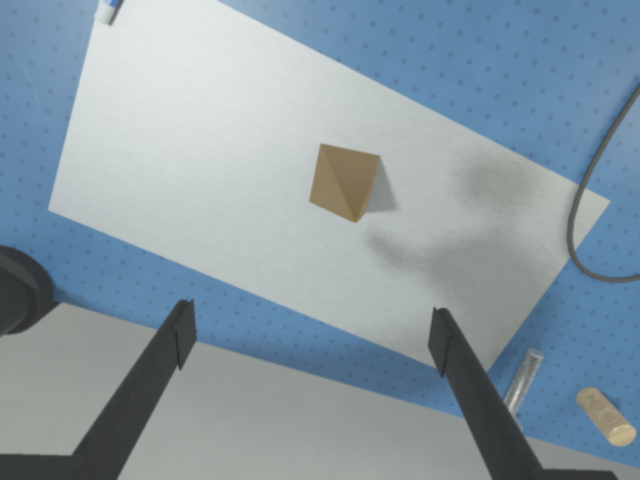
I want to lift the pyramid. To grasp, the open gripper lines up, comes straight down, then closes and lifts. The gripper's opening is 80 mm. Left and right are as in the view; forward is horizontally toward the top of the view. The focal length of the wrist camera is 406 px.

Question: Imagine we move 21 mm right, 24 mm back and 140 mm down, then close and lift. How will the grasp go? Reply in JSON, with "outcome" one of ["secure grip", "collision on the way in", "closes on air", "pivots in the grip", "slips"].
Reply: {"outcome": "closes on air"}

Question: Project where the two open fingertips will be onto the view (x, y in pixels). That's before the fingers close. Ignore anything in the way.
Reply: (289, 244) and (406, 248)

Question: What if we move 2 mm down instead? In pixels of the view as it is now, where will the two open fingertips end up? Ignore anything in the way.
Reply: (197, 316) and (428, 323)

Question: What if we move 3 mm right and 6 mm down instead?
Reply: (207, 311) and (433, 318)
